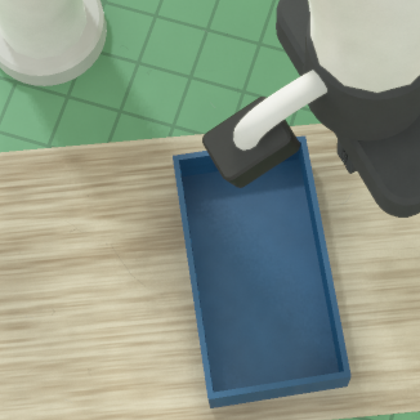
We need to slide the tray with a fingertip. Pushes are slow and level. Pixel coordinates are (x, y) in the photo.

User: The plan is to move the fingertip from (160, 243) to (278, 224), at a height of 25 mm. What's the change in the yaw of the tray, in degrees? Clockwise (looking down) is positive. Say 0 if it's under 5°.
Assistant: 31
